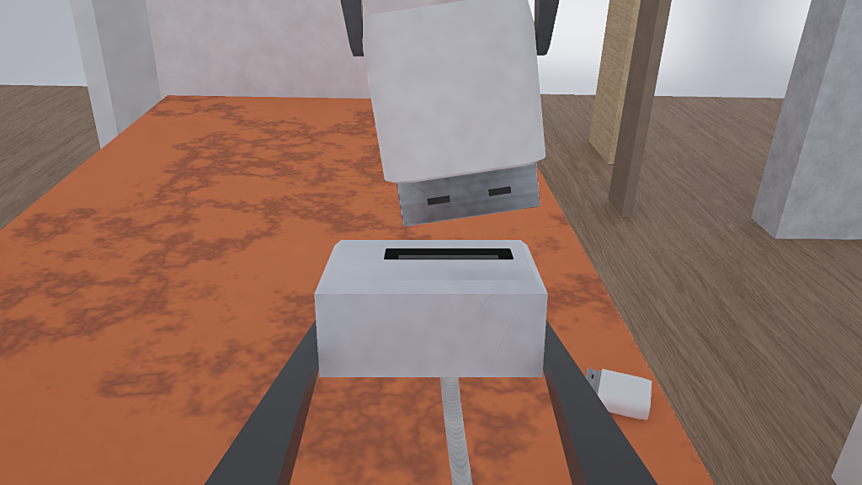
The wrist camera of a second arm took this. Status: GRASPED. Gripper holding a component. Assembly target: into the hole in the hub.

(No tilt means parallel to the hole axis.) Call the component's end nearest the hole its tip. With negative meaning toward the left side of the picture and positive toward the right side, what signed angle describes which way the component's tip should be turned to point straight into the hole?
-8°
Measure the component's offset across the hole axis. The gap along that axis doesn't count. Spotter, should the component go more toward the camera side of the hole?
No
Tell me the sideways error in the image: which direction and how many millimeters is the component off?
Right, 5.1 mm
